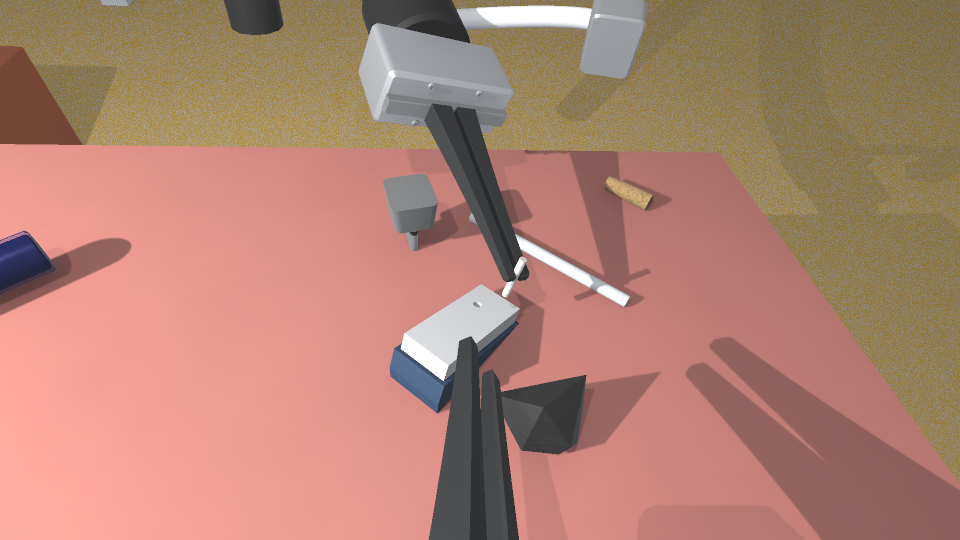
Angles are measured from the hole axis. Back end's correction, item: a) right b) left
b
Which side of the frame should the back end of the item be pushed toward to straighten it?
Left
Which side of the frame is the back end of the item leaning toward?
Right
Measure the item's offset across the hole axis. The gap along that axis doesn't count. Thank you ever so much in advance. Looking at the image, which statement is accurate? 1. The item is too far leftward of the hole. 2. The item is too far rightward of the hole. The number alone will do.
2
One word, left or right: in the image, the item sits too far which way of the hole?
right
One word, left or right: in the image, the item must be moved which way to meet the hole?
left
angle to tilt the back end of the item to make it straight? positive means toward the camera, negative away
-5°
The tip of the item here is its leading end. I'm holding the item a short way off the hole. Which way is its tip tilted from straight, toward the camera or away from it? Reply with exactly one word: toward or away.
away
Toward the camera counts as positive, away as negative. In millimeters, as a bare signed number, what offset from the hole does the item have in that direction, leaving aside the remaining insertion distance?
3
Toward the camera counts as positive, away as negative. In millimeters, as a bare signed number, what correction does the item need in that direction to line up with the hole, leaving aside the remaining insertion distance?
-3
